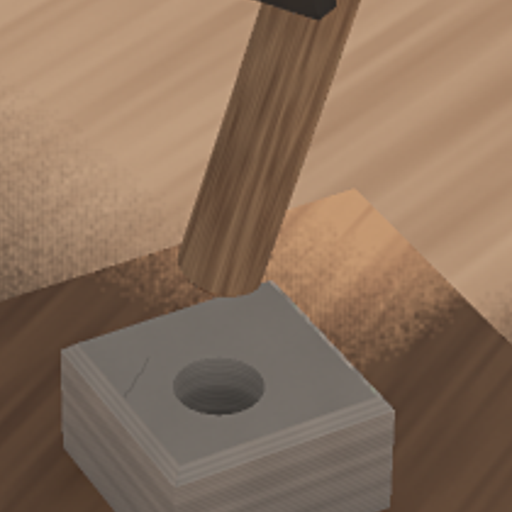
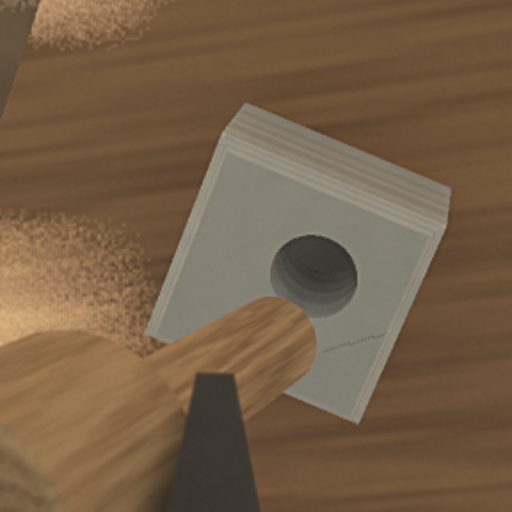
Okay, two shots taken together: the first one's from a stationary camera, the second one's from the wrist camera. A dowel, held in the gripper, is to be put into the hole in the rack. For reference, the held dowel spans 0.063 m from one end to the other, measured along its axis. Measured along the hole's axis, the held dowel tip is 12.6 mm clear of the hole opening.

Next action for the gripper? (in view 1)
Tilt the dowel's tail end 15.0° left, pivoting on its tip. Move the dowel 3.0 mm closer to the camera. Then push it straight in.
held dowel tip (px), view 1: (217, 275)
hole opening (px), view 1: (218, 386)
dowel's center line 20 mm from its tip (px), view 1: (269, 123)
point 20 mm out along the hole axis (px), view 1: (220, 235)
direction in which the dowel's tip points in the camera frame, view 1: [-0.28, 0.78, 0.57]
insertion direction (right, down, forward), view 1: [-0.02, 0.80, 0.60]
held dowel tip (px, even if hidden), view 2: (276, 339)
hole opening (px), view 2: (313, 276)
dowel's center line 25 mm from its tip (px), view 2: (179, 401)
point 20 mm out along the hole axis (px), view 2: (285, 352)
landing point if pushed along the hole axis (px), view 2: (294, 293)
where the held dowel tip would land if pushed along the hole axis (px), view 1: (216, 368)
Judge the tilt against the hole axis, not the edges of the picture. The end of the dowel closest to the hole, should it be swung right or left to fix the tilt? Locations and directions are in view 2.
It should be swung left.
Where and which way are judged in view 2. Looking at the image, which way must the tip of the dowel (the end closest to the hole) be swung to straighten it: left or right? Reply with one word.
left
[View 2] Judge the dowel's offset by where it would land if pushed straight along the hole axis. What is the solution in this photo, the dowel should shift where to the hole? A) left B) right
B
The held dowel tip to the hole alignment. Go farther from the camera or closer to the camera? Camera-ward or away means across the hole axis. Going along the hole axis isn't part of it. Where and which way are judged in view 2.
closer
